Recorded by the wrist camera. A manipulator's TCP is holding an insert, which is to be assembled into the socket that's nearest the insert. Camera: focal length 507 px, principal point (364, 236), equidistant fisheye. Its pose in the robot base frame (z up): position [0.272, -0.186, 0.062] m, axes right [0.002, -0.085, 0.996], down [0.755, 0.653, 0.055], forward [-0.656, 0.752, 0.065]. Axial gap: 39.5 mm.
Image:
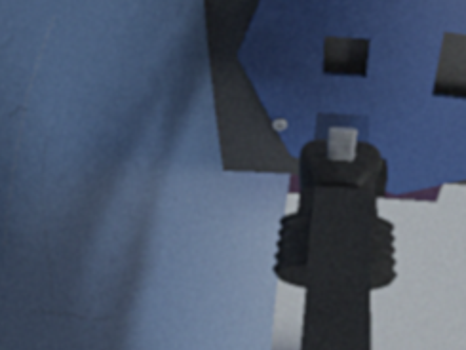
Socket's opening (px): (345, 57)
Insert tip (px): (341, 133)
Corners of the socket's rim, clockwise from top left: (324, 35), (370, 38), (366, 77), (322, 75)
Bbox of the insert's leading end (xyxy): [317, 112, 367, 153]
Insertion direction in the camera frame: [0.00, -0.76, 0.66]
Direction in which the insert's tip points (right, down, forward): [0.00, -0.76, 0.66]
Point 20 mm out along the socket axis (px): (344, 85)
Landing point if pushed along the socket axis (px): (345, 70)
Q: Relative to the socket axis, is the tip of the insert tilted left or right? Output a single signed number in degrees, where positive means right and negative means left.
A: 0
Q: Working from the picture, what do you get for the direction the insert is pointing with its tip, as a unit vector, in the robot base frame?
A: [-1.00, 0.00, 0.00]
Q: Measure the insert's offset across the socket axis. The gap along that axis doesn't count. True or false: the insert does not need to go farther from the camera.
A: True
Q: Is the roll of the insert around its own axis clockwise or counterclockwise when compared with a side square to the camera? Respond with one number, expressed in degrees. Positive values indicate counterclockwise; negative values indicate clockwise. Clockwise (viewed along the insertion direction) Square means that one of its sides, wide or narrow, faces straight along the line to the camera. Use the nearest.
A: -1
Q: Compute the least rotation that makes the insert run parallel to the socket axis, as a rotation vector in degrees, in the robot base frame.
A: [0, 0, 0]
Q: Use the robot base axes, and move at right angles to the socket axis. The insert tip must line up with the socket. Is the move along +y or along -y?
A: -y
